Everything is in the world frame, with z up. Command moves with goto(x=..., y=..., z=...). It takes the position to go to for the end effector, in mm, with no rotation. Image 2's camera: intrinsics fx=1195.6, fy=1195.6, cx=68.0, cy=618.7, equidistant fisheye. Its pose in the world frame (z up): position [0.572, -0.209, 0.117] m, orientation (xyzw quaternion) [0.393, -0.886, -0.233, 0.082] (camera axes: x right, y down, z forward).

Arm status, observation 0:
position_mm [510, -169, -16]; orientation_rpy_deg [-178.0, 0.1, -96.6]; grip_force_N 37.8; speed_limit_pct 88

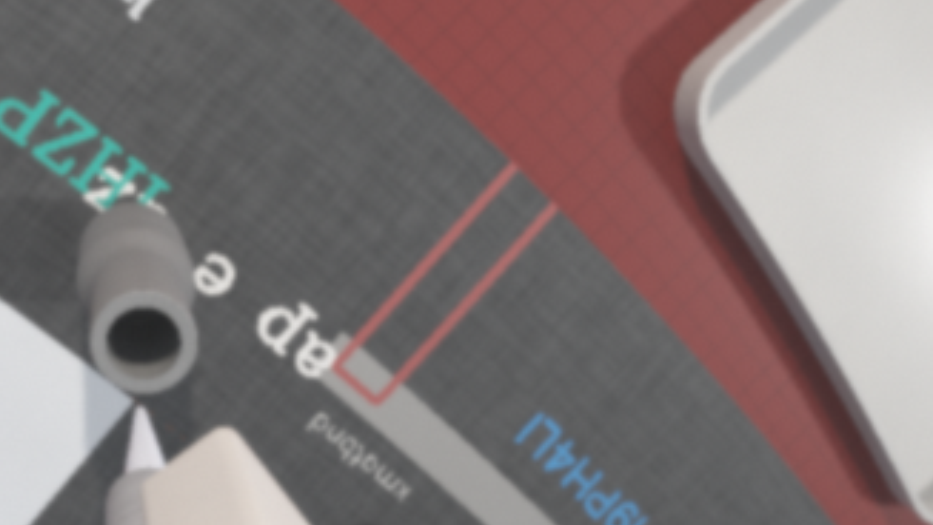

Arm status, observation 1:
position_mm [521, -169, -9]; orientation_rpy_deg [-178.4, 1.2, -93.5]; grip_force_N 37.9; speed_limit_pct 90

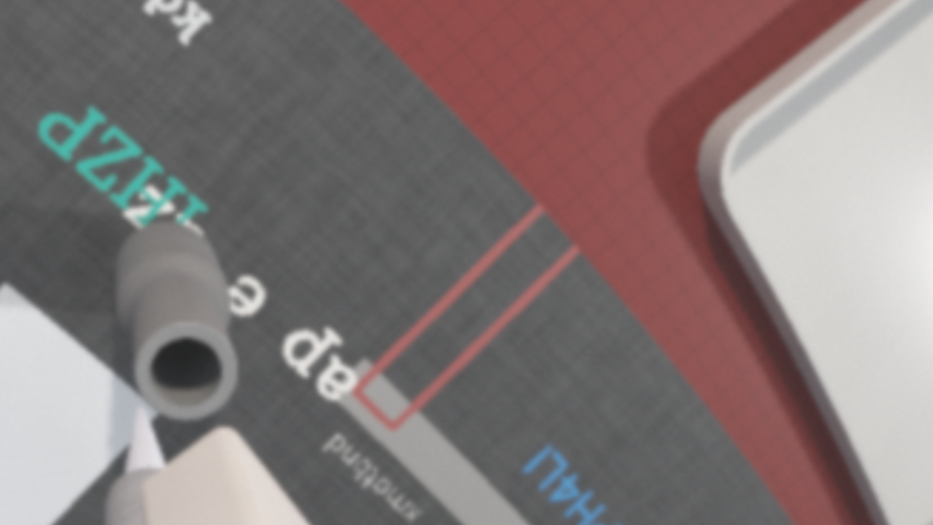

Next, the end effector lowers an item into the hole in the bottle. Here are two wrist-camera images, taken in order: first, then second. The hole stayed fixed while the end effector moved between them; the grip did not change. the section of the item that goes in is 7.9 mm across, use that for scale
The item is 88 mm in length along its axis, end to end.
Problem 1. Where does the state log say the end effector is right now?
[521, -169, -9]
